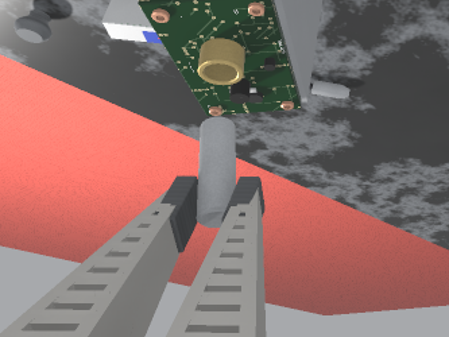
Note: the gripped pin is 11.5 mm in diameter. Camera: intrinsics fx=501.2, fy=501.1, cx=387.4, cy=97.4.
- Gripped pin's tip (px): (217, 125)
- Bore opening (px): (220, 73)
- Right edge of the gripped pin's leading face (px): (232, 125)
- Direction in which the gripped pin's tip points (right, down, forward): [-0.21, -0.73, 0.65]
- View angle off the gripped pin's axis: 50°

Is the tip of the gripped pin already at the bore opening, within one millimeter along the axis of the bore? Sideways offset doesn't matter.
No
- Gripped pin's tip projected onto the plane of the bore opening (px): (222, 75)

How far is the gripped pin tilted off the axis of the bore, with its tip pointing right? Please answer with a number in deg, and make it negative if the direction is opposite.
-3

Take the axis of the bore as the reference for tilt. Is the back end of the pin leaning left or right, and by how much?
Right, 3°

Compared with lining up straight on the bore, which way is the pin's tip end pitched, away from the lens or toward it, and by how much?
Away from the lens, 12°

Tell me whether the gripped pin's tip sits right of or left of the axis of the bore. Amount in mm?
Right, 0.7 mm
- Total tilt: 12°
